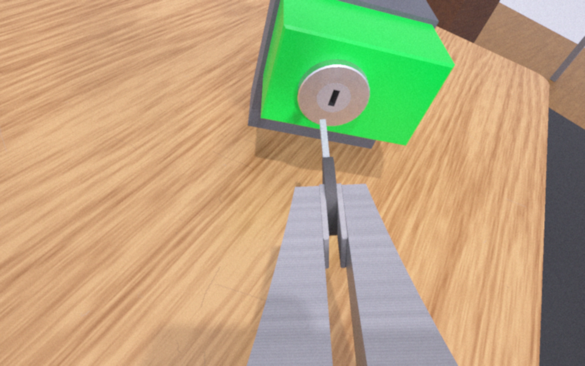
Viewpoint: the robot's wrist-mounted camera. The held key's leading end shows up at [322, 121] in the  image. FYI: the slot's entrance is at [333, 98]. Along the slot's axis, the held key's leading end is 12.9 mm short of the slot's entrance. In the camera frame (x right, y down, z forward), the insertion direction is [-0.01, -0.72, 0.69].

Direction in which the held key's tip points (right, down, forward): [0.00, -0.71, 0.70]
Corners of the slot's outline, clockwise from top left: [333, 89], [340, 90], [334, 106], [327, 105]
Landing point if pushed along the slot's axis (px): [319, 99]
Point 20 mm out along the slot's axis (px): [339, 133]

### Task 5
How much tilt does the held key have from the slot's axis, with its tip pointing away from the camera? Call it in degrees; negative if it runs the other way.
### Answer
1.1
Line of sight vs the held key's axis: 36.9 deg
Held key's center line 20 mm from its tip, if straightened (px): [327, 162]

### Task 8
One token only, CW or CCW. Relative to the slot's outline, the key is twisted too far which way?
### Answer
CCW

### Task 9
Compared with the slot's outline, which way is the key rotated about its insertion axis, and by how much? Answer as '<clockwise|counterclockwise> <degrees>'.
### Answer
counterclockwise 18.0
